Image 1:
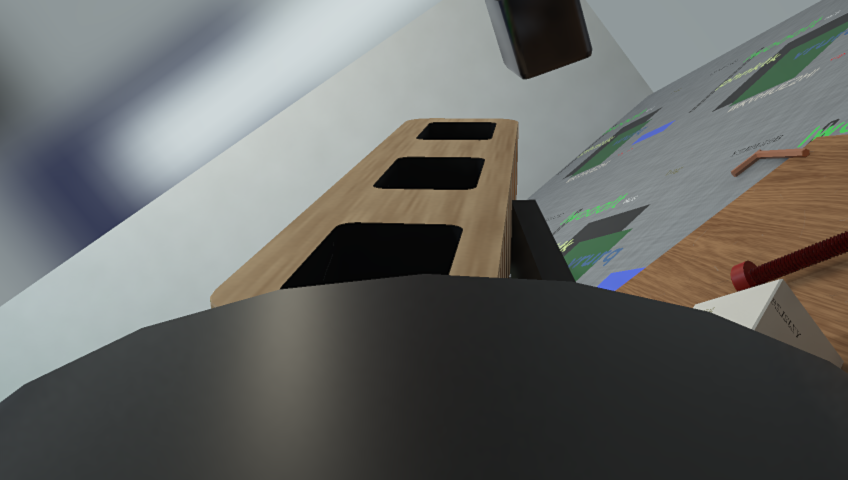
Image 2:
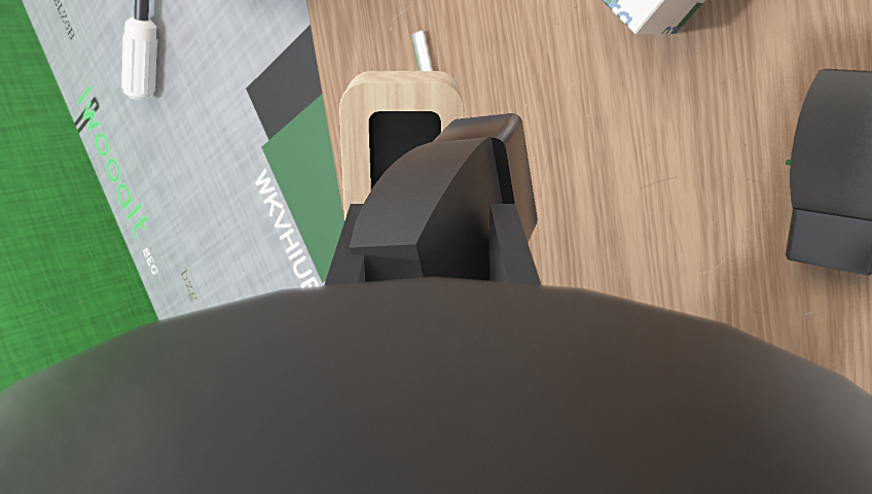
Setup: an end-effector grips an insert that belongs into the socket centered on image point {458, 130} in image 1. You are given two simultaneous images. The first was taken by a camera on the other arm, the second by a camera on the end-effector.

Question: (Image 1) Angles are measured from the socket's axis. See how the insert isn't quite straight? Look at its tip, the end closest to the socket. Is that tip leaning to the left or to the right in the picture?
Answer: Right
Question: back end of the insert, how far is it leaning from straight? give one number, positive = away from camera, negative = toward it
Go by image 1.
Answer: -6°
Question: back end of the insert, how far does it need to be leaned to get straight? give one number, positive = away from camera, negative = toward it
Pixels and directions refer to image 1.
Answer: +6°
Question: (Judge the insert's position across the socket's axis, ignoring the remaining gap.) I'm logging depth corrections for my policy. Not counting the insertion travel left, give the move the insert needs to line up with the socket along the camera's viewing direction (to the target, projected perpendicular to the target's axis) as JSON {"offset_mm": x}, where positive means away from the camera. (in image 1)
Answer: {"offset_mm": -2.2}
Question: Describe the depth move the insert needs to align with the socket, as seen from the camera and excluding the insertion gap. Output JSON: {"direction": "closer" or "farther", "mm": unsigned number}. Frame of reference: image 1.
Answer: {"direction": "closer", "mm": 2.2}
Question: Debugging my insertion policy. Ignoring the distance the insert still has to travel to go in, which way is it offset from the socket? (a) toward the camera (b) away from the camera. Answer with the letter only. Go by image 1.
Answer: b
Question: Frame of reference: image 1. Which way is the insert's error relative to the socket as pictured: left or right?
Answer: Right
